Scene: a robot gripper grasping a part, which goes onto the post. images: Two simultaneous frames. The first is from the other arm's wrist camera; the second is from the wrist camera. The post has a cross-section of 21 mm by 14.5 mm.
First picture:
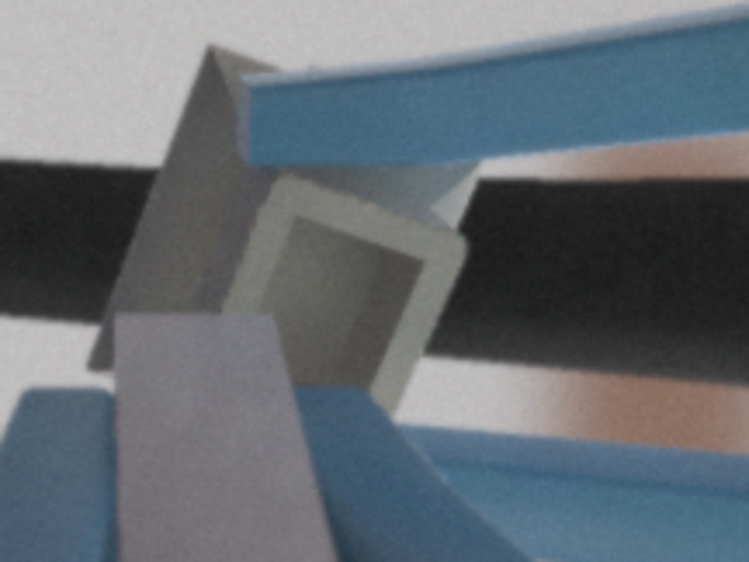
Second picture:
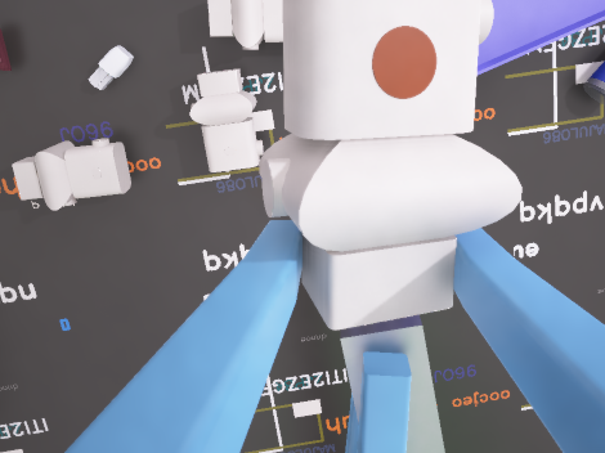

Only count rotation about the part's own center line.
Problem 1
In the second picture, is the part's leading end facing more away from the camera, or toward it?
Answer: Away

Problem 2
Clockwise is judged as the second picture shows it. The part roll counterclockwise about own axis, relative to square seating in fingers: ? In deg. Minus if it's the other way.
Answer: 20

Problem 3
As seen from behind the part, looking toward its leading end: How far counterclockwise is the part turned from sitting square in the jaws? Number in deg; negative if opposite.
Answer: 20

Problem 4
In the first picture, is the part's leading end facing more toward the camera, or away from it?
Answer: Toward

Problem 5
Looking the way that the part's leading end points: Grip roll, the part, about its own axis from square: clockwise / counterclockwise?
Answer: Counterclockwise
